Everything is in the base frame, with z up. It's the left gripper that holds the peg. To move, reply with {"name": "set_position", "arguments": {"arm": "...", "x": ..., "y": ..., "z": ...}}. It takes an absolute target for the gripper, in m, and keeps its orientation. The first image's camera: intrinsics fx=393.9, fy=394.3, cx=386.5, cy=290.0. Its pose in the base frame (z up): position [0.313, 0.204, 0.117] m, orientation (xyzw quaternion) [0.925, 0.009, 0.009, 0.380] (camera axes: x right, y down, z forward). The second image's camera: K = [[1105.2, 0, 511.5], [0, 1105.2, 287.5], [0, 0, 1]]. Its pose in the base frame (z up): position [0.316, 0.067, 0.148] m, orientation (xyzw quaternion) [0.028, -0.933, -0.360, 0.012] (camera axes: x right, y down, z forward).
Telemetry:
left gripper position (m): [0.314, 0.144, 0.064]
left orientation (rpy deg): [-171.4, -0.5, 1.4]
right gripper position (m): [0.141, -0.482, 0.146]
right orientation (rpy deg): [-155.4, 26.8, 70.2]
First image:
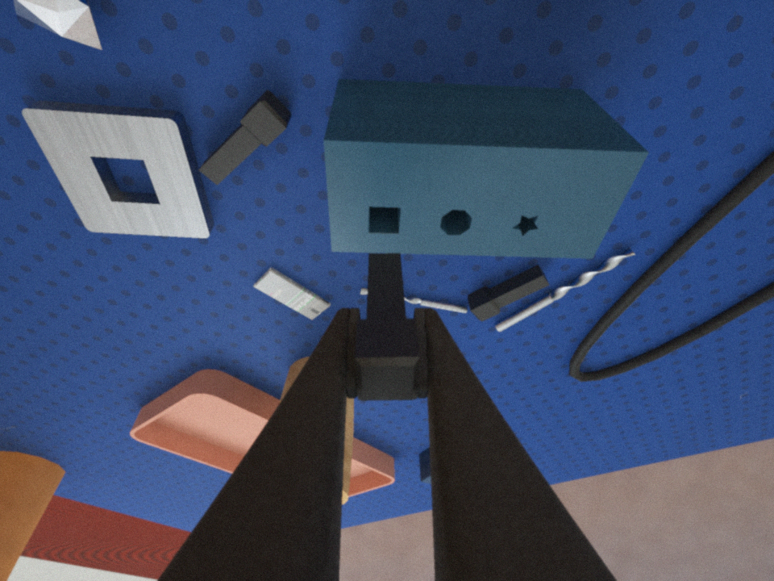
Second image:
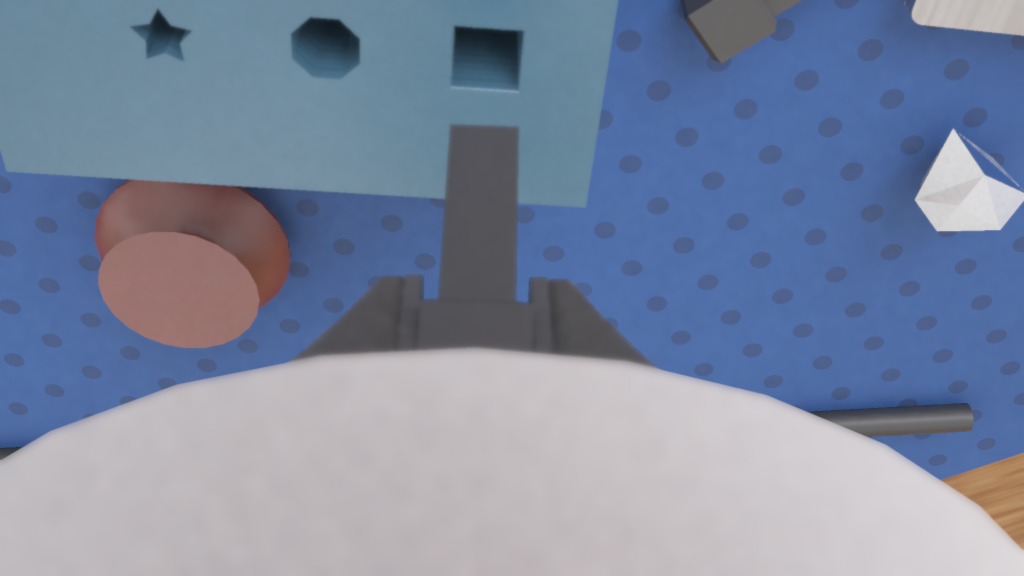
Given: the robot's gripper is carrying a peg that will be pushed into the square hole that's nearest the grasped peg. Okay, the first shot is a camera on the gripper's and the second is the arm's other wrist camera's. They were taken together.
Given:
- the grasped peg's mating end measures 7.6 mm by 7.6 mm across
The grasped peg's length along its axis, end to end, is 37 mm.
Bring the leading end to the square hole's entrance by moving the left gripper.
{"name": "set_position", "arguments": {"arm": "left", "x": 0.314, "y": 0.144, "z": 0.044}}
